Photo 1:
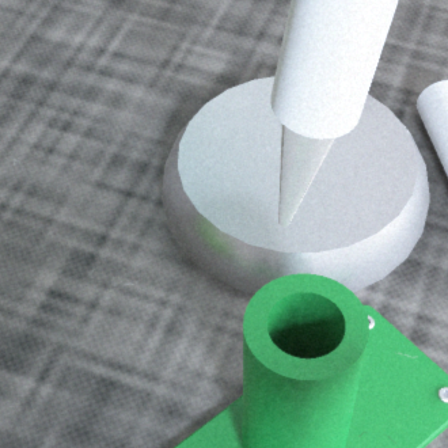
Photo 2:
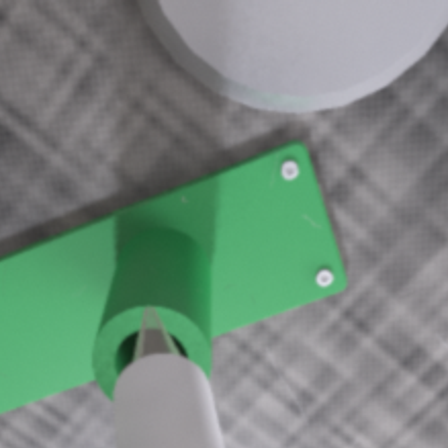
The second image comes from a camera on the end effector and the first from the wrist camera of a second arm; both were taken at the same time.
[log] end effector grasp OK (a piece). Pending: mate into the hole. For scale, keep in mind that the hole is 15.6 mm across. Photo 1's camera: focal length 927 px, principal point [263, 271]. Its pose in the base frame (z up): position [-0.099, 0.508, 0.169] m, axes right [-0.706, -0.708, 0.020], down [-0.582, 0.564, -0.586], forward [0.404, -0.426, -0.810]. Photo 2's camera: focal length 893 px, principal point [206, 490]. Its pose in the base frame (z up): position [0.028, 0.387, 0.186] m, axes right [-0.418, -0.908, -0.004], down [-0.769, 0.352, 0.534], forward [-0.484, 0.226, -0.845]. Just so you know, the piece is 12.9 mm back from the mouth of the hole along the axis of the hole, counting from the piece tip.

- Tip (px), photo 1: [283, 222]
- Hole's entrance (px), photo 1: [306, 324]
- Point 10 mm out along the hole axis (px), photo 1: [309, 296]
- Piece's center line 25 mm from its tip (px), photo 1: [307, 134]
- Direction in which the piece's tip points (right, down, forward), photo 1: [-0.15, 0.57, 0.81]
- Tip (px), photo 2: [149, 312]
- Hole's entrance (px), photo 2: [151, 363]
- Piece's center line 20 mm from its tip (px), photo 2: [157, 361]
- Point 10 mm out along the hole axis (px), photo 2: [148, 384]
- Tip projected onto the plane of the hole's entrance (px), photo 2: [153, 288]
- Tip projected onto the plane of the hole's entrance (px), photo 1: [281, 261]
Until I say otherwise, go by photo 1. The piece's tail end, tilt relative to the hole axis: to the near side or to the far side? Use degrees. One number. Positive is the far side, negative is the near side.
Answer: 0
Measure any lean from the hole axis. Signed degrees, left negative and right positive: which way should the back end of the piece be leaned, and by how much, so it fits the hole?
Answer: -7°
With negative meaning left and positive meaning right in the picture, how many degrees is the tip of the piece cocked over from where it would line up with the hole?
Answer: -7°
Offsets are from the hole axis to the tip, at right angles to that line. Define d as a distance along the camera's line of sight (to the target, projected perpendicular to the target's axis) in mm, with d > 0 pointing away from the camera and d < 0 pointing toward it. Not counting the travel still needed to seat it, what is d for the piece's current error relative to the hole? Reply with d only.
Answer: 15
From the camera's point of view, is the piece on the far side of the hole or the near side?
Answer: The far side
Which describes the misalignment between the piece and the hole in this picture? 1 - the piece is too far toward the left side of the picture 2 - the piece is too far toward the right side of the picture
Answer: 1
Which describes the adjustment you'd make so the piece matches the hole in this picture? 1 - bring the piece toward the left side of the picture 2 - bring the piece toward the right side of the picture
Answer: 2
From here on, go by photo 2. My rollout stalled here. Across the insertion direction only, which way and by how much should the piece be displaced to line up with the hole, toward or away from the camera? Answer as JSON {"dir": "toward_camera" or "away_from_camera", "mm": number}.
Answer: {"dir": "away_from_camera", "mm": 16}
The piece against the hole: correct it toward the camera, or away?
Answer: away
